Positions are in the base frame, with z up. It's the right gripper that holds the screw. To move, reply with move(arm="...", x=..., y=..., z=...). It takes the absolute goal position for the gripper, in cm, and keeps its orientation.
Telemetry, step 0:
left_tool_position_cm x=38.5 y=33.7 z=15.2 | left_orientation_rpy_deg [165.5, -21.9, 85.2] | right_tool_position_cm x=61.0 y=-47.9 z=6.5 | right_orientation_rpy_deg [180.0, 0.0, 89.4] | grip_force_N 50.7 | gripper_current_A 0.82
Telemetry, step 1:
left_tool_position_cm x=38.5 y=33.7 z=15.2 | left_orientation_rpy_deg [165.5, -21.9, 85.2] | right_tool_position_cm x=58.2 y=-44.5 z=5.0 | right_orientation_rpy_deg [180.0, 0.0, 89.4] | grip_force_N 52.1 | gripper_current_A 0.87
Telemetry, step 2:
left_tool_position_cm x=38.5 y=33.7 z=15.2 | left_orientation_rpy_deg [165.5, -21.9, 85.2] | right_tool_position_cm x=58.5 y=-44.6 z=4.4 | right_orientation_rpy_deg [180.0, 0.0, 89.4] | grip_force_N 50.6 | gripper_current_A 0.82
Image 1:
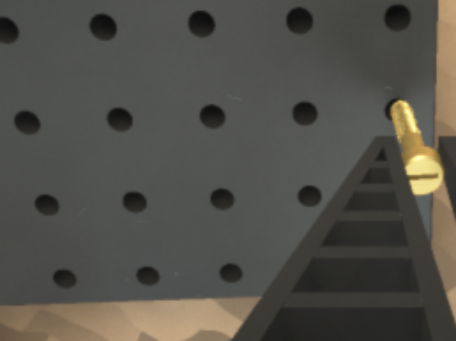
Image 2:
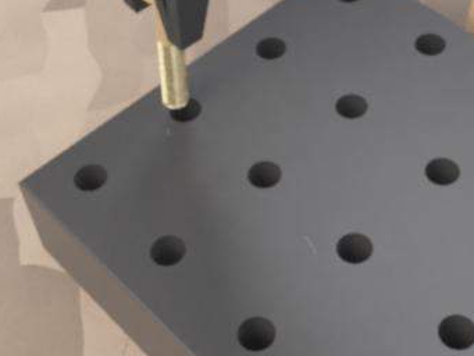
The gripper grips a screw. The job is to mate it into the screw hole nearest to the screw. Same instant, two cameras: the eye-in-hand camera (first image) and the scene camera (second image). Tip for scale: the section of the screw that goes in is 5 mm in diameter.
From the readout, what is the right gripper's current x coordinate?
58.5 cm
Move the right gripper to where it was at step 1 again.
move(arm="right", x=58.2, y=-44.5, z=5.0)
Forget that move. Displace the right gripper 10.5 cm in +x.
move(arm="right", x=69.0, y=-44.6, z=4.4)
